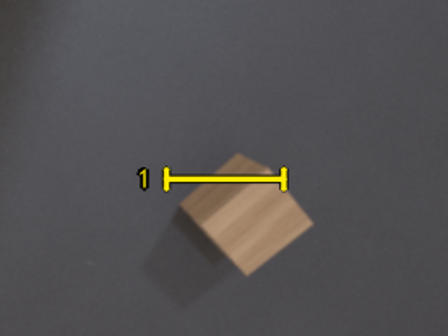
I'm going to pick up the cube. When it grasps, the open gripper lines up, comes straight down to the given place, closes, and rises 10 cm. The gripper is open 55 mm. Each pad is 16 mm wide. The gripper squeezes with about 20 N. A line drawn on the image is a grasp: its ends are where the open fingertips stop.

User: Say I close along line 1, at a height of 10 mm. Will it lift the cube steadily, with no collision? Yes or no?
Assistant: No
